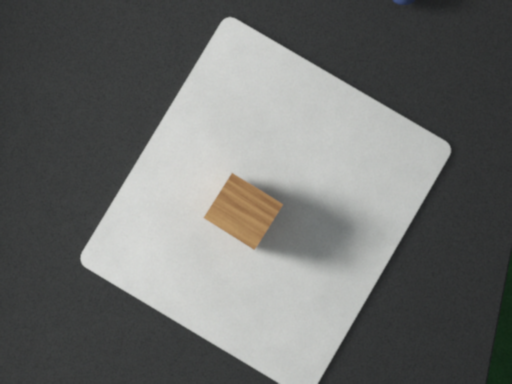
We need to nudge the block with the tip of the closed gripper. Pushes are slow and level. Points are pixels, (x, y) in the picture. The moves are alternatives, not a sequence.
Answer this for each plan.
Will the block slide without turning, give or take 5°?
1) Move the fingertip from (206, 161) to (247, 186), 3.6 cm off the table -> No.
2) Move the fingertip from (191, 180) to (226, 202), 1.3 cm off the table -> Yes.
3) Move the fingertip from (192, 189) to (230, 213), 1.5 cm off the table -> No.
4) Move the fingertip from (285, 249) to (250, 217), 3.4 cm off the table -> Yes.
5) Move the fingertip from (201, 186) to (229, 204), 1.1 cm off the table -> Yes.
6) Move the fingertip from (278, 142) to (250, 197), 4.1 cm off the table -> Yes.
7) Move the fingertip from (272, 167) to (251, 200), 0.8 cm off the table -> Yes.
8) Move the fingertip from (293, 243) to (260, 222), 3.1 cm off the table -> Yes.
